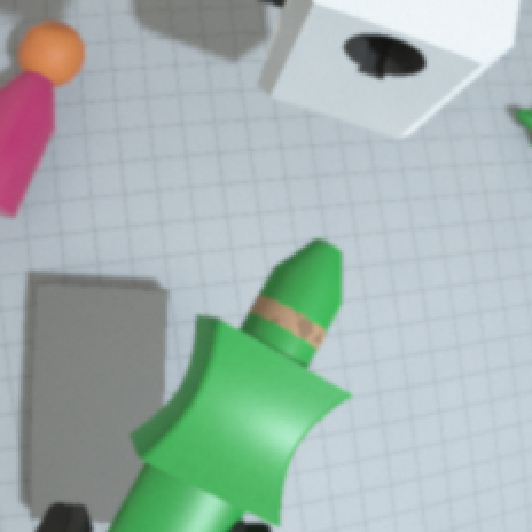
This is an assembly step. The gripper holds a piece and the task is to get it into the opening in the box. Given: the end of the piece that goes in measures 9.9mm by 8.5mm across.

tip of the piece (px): (329, 246)
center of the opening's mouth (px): (384, 55)
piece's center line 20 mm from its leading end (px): (240, 408)
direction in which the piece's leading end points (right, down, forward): [0.48, -0.86, 0.17]

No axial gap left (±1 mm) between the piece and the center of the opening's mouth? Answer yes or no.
no
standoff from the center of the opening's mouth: 22.4 mm
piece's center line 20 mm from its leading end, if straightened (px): (282, 424)
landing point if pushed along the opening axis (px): (373, 68)
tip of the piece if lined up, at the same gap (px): (339, 241)

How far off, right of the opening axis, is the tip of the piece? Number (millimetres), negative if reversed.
-1.0

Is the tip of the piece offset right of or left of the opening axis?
left

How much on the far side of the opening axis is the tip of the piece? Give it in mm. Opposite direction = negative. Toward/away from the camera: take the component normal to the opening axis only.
3.8

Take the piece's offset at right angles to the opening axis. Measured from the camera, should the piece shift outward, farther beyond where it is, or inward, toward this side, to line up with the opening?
Inward

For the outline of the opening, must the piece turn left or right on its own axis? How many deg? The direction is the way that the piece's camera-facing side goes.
7 deg left

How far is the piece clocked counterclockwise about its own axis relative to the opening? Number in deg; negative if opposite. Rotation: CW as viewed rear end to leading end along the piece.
-7

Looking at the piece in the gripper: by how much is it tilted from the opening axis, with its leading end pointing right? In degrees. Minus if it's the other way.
14
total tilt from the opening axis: 14 deg
